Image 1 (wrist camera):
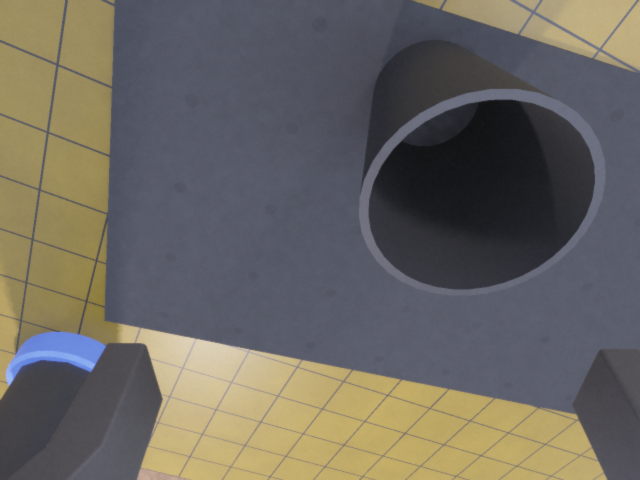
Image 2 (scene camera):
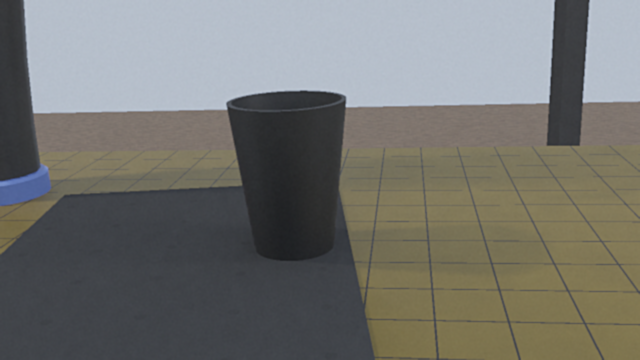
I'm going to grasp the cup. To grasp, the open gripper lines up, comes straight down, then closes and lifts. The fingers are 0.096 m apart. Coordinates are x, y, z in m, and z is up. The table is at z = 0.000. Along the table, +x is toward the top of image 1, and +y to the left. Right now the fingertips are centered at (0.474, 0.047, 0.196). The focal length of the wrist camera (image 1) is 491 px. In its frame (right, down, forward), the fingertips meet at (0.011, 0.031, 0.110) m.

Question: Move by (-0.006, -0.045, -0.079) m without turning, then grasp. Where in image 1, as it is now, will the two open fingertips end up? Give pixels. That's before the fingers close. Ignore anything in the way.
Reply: (345, 208) and (613, 211)

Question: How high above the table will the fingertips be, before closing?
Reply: 0.117 m

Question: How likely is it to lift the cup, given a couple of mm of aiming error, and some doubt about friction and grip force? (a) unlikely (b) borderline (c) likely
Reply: a

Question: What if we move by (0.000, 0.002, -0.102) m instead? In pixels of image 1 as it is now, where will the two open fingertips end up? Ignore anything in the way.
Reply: (224, 164) and (469, 166)

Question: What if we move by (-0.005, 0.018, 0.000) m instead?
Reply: (80, 386) and (497, 391)

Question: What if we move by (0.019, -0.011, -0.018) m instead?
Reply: (209, 257) and (628, 261)

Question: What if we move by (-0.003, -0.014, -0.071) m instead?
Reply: (255, 213) and (535, 215)

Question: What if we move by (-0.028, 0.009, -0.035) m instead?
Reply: (174, 341) and (479, 344)

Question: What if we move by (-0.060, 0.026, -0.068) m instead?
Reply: (168, 334) and (403, 337)
